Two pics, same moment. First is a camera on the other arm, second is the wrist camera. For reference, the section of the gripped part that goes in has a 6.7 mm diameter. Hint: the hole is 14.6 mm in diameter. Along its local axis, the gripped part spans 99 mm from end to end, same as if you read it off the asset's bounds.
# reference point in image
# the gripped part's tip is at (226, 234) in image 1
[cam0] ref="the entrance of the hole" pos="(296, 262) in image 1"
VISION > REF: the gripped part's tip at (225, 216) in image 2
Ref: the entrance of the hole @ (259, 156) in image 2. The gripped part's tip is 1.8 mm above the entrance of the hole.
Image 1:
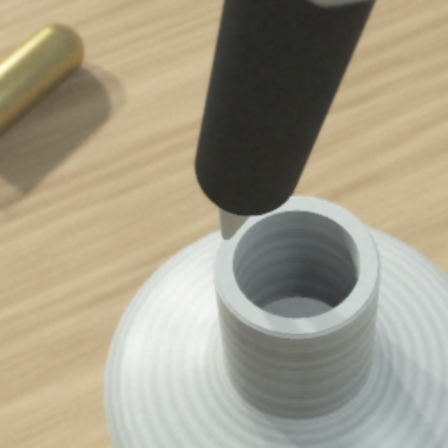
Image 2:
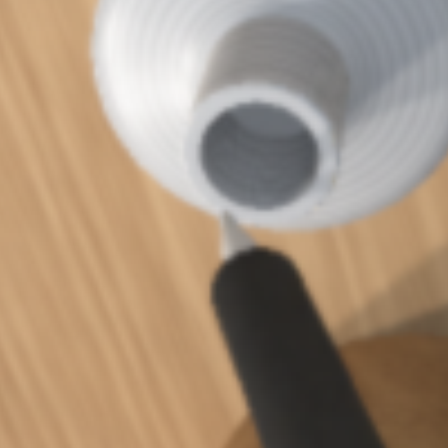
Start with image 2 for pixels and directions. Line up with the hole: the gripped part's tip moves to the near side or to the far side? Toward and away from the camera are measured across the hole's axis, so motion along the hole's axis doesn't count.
Near side
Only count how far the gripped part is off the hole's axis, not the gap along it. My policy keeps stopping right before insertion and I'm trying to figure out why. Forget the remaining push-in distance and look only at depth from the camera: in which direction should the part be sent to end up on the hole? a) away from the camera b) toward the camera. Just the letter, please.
b
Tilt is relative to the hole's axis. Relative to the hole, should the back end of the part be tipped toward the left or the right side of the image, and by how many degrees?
Toward the left side, 15 degrees
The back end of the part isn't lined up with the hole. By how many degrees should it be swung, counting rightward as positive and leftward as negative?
-15°
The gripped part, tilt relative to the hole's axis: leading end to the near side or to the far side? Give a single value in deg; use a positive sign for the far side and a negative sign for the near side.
10
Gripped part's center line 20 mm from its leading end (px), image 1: (246, 169)
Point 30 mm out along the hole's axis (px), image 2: (229, 291)
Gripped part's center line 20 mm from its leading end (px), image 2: (255, 287)
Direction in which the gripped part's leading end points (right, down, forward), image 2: [-0.12, -0.23, 0.97]
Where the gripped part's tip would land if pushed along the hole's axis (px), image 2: (227, 208)
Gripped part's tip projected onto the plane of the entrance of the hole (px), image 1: (227, 243)
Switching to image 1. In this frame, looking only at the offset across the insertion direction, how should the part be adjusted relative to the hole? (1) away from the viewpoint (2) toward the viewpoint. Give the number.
2
